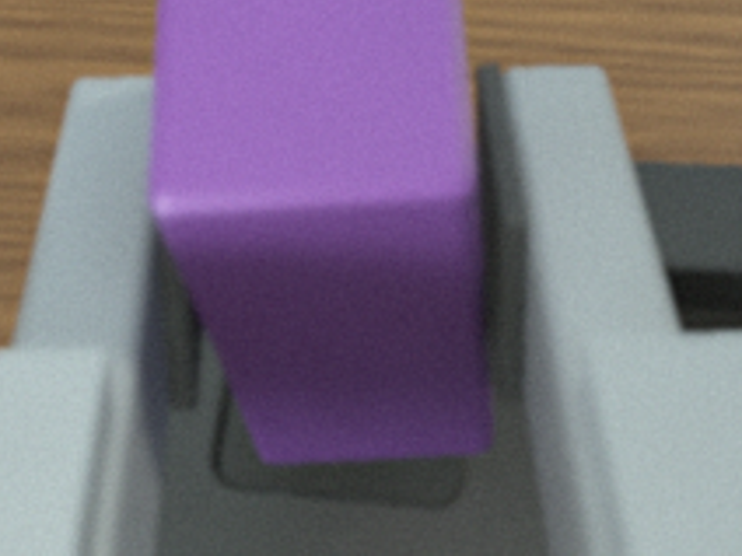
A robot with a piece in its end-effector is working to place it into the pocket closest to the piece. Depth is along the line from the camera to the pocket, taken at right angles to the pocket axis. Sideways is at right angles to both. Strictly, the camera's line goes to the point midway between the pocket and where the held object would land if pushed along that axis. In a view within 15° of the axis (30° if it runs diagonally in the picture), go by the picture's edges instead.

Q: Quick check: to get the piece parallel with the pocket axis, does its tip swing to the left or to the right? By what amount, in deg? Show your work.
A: Tip at [372, 341]
50 mm back along its center line: [312, 72]
If it were straight, that would be at [239, 67]
The difference has a component of 61.6 px to the right
At about 15.21 px/mm, that's 61.6 / 15.21 = 4.0 mm
Its tail end leans asin(4.0 / 50) = 5° that way, so its tip points to the left
Answer: right, 5°
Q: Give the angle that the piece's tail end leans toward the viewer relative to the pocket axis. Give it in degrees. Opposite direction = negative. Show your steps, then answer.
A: Tip at [372, 341]
50 mm back along its center line: [312, 72]
If it were straight, that would be at [239, 67]
The difference has a component of 37.0 px toward the viewer
At about 13.03 px/mm, that's 37.0 / 13.03 = 2.8 mm
Its tail end leans asin(2.8 / 50) = 3° that way, so its tip points away from the viewer
Answer: +3
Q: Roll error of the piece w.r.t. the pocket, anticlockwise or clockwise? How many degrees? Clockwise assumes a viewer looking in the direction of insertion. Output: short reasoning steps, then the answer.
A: Across its tip, its midline runs from [269, 347] to [476, 335]
Matched to the pocket, that would run from [270, 330] to [476, 353]
So it's rolled about 9° anticlockwise
Answer: anticlockwise, 9°
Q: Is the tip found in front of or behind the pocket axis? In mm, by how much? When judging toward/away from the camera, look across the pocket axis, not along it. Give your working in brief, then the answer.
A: Tip at [372, 341], pocket at [349, 362]
Gap along the axis ≈ 5.0 mm
Pushed straight in, it lands at [381, 361]
Its miss has a component of 15.0 px toward the viewer
Scale that way ≈ 10.75 px/mm
Offset = 15.0 / 10.75 = 1.4 mm
Answer: in front, 1.4 mm
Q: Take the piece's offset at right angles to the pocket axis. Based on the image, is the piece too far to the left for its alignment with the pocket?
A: No
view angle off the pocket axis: 22°
